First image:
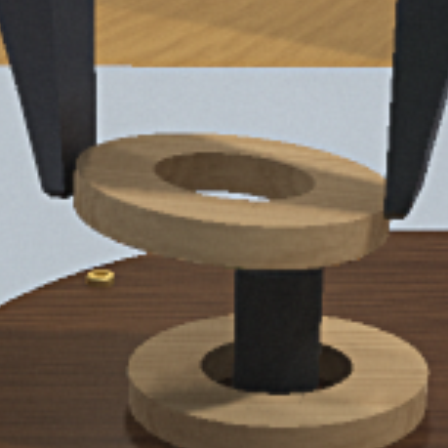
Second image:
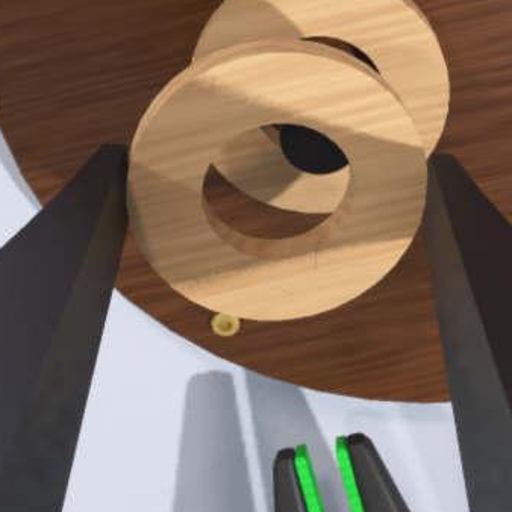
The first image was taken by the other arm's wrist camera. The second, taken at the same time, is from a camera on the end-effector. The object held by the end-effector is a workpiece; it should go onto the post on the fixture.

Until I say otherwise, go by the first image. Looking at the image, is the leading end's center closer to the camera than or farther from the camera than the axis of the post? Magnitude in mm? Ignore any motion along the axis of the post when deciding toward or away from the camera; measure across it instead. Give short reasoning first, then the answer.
The first image: leading end at [229, 215], post at [279, 264]
The second image: leading end at [275, 174], post at [320, 138]
Let g be the gap along the axis, d the offset away from the first image's camera, and s the offset to the right in the first image
s ≈ -6.5 mm
In the first image it looks 6.0 mm out along the axis: 0.95 g + 0.31 d + 0.01 s = 6.0
In the second image it looks 4.6 mm out along the axis: 0.44 g - 0.89 d - 0.13 s = 4.6
Solving: g = 6.7 mm, d = -0.9 mm
Answer: 0.9 mm closer
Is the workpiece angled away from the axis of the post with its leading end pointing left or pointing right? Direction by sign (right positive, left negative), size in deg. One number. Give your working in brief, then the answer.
Leading end at [229, 215]
10 mm back along its center line: [239, 137]
If it were straight, that would be at [230, 136]
The difference has a component of 8.4 px right
At about 8.13 px/mm, that's 8.4 / 8.13 = 1.0 mm
Its back end leans asin(1.0 / 10) = 6° that way, so its leading end points left
Answer: -6
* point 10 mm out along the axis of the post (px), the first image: [281, 187]
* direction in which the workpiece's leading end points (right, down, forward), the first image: [-0.07, 0.87, 0.49]
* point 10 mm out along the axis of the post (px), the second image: [321, 171]
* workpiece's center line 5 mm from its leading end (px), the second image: [278, 192]
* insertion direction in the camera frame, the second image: [0.00, -0.38, 0.92]
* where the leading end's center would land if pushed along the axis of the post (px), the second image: [276, 152]
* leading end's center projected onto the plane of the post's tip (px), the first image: [228, 266]
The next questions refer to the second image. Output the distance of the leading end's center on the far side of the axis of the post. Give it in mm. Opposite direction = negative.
2.1
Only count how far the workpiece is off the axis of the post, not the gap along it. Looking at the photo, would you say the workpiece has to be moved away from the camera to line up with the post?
No
